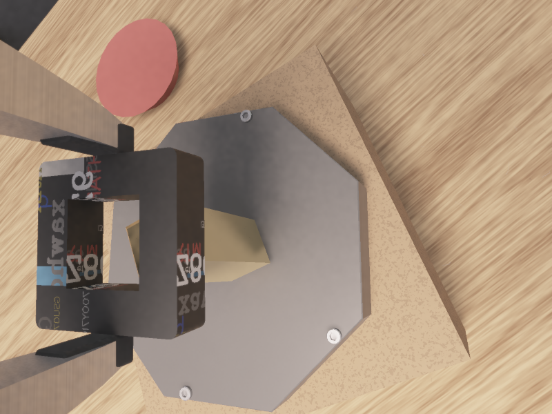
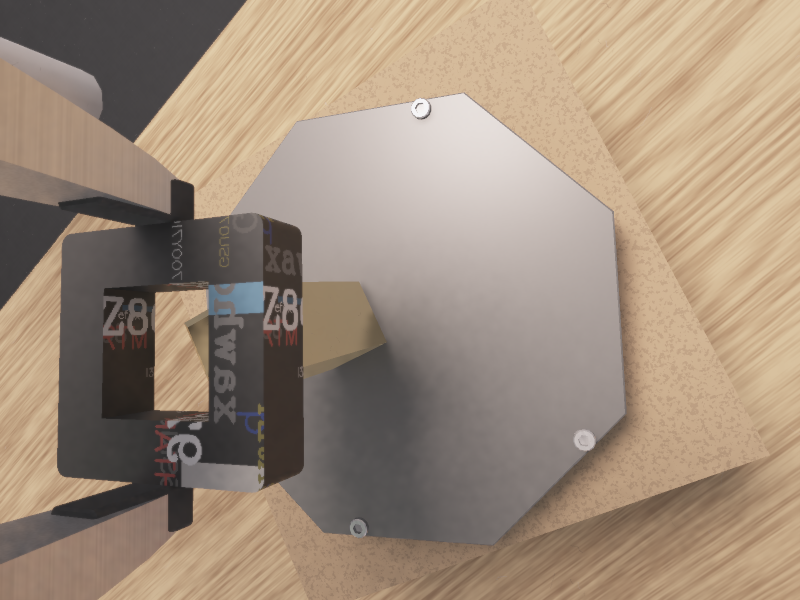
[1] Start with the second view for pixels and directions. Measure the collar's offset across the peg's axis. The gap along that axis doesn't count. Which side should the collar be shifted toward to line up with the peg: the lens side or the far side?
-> the lens side
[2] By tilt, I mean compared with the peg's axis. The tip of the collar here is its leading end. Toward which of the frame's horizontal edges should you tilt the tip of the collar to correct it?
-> Toward the top edge
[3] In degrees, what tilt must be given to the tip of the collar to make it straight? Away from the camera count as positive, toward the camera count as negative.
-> +1.6°
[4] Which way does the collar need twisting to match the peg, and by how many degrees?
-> Counterclockwise, 23.2°
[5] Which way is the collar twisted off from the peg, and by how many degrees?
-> Clockwise, 23.2°
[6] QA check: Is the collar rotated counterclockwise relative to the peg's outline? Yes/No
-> No
